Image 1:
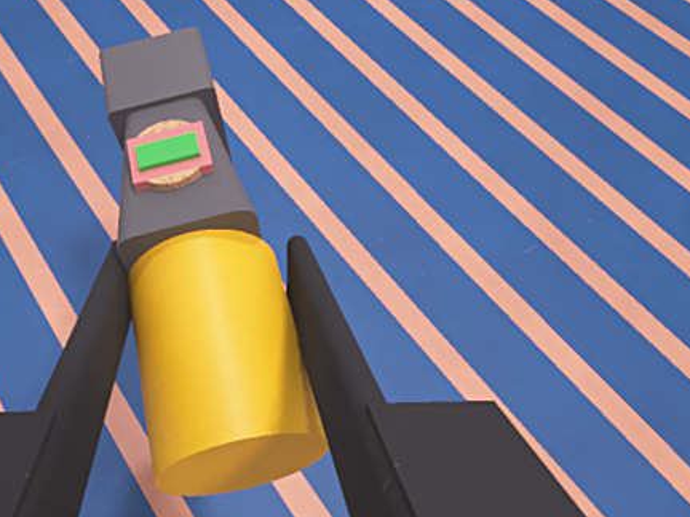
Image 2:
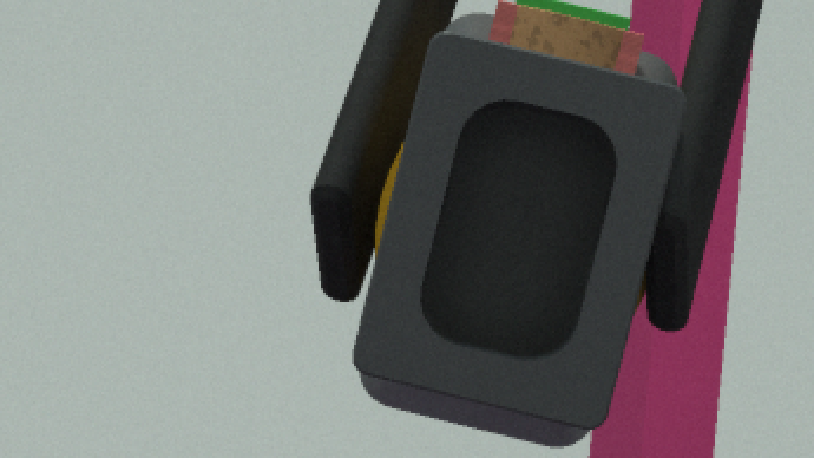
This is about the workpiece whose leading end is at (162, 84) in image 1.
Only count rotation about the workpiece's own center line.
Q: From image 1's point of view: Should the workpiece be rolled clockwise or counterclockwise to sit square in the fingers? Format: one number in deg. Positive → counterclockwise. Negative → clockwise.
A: -9
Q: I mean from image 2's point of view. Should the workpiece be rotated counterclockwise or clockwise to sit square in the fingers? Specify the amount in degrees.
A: 9° counterclockwise
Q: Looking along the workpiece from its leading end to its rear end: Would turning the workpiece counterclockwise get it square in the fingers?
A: Yes
